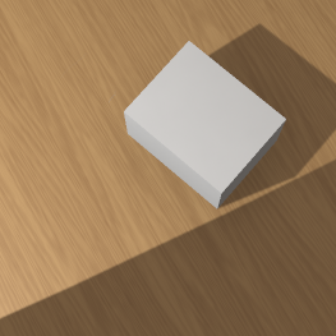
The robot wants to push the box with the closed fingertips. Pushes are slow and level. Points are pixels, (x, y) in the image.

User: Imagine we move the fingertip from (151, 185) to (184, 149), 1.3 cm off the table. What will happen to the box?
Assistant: It slides along with almost no turn.
